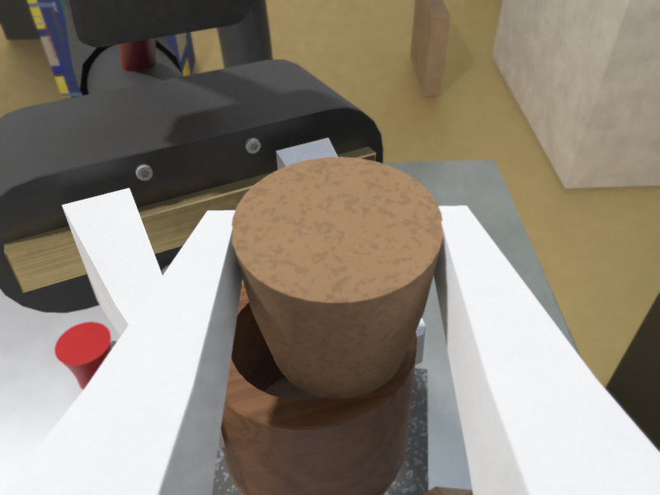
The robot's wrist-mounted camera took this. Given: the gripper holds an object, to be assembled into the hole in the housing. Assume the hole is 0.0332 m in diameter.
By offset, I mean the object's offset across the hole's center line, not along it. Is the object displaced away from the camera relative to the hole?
No

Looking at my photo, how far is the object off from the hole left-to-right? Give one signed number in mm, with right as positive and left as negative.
+6.2 mm

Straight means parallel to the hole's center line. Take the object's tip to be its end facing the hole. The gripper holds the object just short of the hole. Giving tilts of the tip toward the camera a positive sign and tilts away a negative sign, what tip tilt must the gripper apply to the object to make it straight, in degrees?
+6°

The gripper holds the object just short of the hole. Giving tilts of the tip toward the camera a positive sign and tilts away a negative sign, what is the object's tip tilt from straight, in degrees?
-6°
